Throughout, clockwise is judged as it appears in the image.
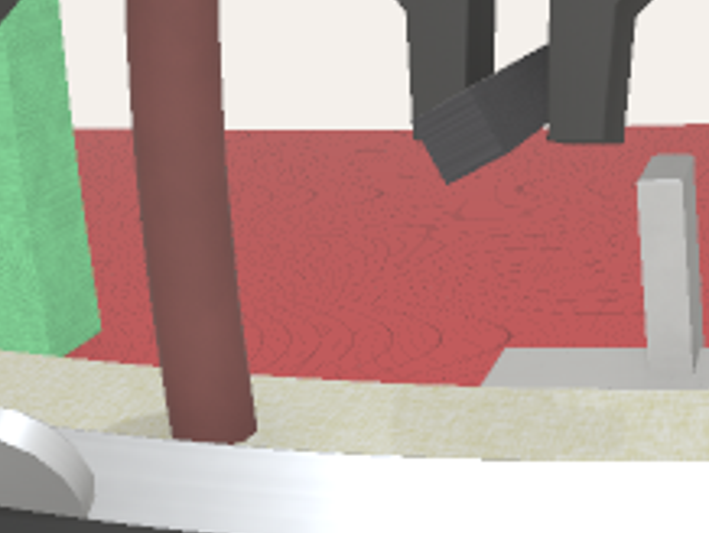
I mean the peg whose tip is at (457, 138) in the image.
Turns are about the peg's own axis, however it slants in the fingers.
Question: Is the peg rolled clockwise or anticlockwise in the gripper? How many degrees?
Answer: Anticlockwise, 26 degrees
